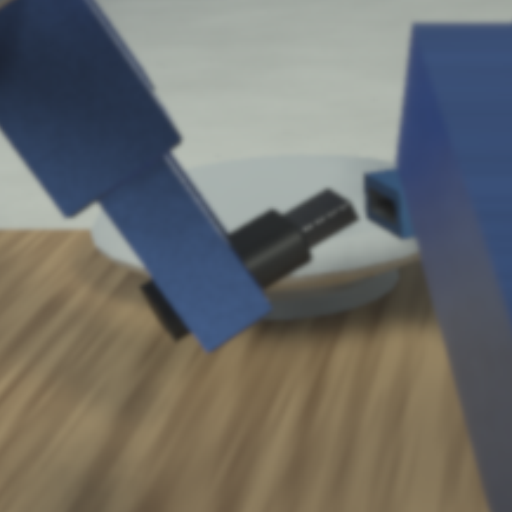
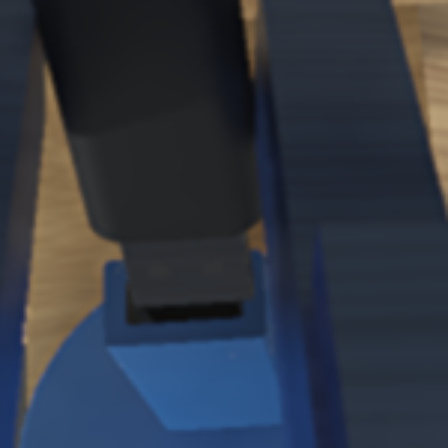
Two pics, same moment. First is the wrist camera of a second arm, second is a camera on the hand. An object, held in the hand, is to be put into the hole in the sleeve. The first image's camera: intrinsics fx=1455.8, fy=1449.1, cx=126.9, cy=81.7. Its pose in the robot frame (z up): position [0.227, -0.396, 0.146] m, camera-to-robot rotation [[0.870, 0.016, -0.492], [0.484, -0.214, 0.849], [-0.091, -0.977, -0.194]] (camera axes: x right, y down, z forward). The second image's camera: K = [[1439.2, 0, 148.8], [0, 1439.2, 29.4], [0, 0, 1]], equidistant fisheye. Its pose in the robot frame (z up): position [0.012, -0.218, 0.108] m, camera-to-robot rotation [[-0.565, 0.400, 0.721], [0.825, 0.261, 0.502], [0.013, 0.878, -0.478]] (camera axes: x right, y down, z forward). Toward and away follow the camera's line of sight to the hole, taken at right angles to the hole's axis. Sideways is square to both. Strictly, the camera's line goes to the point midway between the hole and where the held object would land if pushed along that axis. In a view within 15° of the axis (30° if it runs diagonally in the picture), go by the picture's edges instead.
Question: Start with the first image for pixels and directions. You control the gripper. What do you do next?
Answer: Swing the object's back end 21 degrees toward the top of the picture and 8 degrees toward the viewer, pivoting on its tip. Move the object 0.18 cm toward the bottom of the picture and 0.16 cm toward the viewer. Then push it straight in.
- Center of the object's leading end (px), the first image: (344,202)
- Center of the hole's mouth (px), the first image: (382,205)
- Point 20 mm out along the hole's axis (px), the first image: (287,221)
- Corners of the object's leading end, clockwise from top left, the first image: (328,186), (351,200), (361,220), (337,204)
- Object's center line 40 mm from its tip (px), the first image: (171,305)
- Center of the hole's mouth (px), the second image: (183,298)
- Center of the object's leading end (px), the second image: (194,288)
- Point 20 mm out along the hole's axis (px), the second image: (152,234)
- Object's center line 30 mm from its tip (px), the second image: (150,65)
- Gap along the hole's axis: 0.71 cm
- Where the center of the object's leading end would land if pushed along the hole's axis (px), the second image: (203,308)
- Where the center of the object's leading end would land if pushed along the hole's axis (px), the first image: (377,197)
